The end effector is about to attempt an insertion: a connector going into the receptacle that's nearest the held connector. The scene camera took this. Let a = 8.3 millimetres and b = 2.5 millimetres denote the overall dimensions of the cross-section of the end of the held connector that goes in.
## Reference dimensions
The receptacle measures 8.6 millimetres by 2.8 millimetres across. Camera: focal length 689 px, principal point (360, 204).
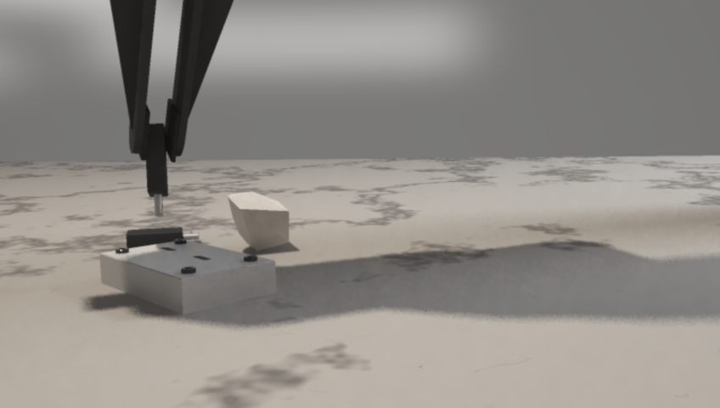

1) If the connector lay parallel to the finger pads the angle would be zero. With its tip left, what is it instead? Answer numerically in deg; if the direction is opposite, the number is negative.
-4
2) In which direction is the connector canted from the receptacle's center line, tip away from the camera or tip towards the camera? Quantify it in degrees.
14° towards
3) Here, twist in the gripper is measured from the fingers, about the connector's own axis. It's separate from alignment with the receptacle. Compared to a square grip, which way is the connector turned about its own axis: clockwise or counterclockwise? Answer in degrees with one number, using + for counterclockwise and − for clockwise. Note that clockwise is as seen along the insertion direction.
-12
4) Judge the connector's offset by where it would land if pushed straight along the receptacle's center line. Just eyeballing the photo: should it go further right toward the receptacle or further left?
It should go further right.
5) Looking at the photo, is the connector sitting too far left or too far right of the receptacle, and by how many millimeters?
Too far left, 2.3 mm
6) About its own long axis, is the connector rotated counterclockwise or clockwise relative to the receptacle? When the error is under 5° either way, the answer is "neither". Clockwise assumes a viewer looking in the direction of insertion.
Clockwise
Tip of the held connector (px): (159, 215)
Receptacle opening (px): (168, 249)
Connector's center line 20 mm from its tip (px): (156, 157)
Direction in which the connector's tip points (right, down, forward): [0.08, 0.99, -0.10]
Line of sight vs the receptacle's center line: 79°
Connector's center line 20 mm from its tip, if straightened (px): (156, 156)
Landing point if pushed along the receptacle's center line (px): (161, 251)
